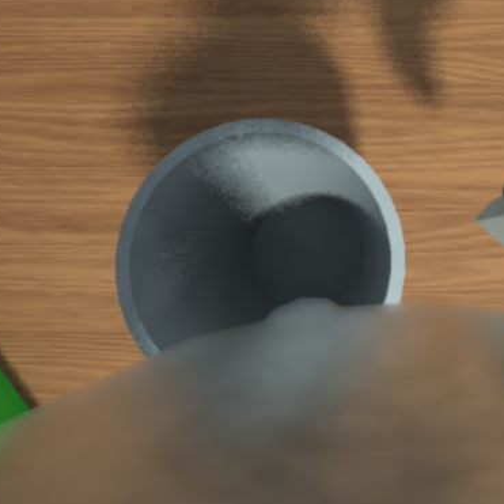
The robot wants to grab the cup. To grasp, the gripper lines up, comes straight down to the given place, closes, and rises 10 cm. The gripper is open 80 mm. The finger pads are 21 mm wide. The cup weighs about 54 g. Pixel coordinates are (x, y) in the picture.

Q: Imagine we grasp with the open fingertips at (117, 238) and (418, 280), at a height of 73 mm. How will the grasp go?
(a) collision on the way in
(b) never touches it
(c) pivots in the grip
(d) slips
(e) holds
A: e
